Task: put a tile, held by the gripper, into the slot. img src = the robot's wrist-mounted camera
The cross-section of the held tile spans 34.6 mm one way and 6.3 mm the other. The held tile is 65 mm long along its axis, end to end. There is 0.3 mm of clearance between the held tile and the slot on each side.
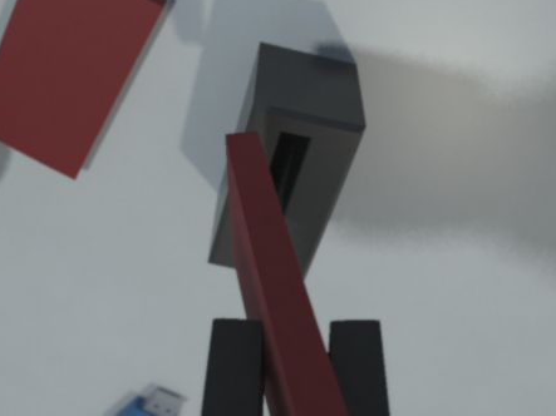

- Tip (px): (243, 197)
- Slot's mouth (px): (276, 193)
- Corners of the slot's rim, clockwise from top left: (280, 132), (310, 138), (272, 246), (246, 240)
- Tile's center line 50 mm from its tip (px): (297, 401)
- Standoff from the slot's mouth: 17.0 mm
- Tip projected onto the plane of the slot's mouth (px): (248, 149)
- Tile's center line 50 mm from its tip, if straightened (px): (223, 399)
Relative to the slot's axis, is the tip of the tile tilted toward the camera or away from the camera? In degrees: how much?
Toward, 1 degree
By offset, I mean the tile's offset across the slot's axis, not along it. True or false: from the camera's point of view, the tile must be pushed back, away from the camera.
True
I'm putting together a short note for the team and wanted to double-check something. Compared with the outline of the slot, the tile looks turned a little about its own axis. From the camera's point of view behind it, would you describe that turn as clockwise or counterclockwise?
Counterclockwise
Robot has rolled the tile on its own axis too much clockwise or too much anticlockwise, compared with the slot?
anticlockwise
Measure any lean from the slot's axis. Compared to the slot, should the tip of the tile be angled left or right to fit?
Right.
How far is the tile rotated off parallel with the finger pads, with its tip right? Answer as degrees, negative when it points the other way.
-13
